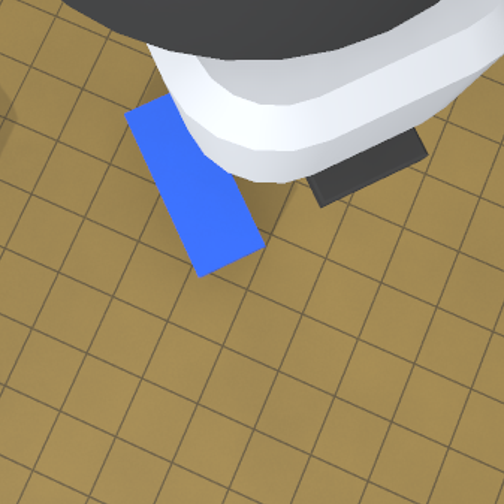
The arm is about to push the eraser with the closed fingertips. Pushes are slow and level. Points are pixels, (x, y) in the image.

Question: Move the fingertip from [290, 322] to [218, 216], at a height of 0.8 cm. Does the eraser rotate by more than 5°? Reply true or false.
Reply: false
